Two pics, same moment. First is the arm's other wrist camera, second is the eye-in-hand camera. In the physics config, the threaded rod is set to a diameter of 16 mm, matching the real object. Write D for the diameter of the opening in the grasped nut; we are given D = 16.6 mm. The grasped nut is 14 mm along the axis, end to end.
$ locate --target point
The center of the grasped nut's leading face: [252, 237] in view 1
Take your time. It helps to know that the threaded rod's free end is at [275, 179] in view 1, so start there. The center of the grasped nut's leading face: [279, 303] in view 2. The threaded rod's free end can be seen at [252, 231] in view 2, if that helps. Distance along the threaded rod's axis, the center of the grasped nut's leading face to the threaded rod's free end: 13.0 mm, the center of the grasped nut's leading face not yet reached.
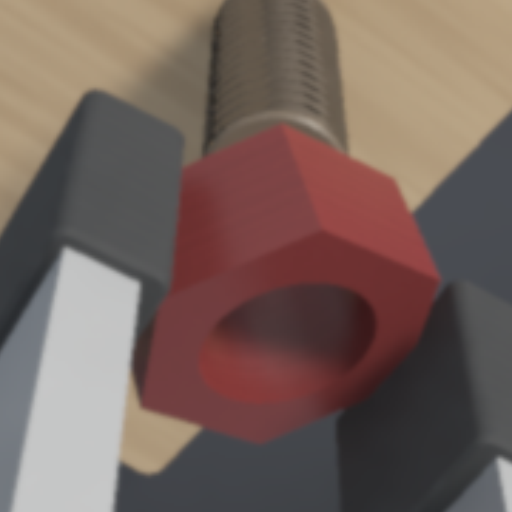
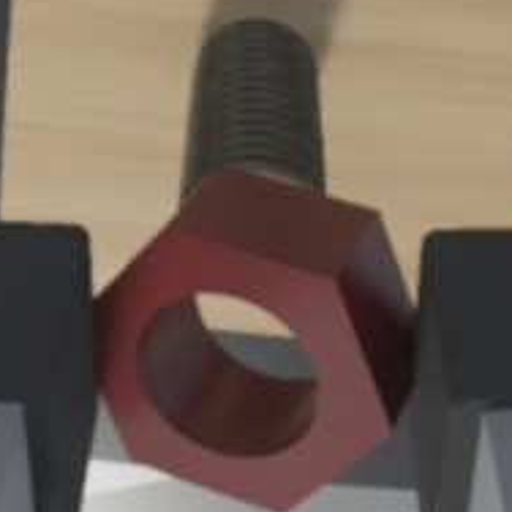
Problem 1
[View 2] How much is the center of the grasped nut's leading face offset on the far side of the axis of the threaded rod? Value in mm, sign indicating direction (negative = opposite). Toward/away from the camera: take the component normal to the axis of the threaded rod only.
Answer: -0.2

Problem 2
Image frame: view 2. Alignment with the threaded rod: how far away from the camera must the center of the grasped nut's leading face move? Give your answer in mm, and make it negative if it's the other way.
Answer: 0.2

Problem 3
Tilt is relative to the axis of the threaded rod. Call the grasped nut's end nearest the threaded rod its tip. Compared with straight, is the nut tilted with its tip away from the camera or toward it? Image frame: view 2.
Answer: It's tilted with its tip away from the camera.

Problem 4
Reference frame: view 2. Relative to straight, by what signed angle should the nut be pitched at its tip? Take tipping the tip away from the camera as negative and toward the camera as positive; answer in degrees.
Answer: +5°

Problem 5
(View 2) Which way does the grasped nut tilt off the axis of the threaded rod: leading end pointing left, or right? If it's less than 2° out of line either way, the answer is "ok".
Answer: Right

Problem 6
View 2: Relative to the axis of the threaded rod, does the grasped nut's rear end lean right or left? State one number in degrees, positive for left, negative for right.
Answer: 20
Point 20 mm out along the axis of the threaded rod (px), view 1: [276, 289]
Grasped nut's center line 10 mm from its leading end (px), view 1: [278, 315]
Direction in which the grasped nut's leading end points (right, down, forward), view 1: [-0.25, -0.75, 0.61]
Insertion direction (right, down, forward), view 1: [0.00, -0.60, 0.80]
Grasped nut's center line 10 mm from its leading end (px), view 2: [240, 357]
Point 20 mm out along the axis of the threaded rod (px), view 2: [250, 351]
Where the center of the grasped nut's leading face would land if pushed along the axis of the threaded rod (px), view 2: [278, 230]
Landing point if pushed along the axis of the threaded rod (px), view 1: [253, 170]

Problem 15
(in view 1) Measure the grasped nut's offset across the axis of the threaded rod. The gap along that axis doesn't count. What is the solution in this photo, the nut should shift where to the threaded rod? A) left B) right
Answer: B

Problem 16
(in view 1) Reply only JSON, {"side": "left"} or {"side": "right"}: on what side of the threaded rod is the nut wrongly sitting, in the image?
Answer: {"side": "left"}
